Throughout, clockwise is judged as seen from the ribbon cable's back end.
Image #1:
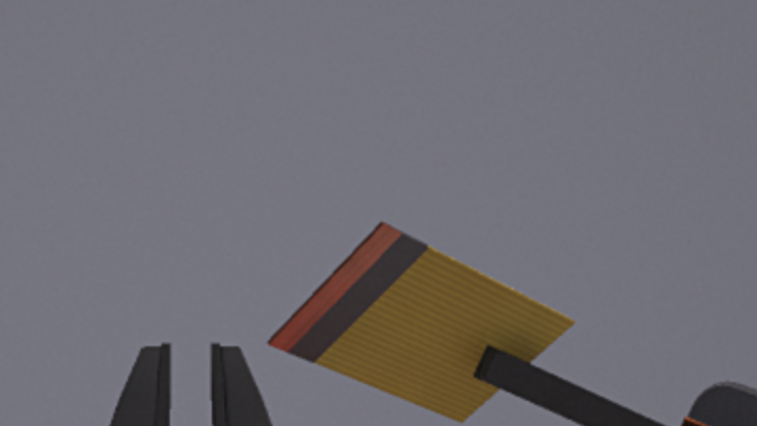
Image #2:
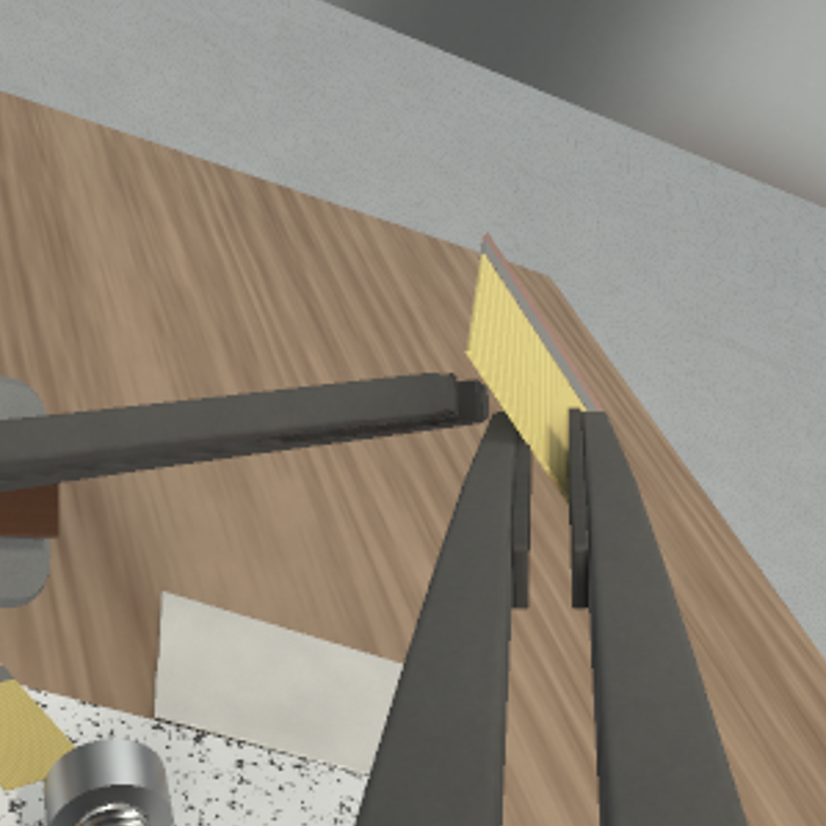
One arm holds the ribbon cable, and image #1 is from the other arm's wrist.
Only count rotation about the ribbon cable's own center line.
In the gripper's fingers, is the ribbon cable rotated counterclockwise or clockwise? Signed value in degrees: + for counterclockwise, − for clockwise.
32

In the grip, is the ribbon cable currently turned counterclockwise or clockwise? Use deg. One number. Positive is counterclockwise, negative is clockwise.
32

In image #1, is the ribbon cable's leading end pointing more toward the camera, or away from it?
Toward
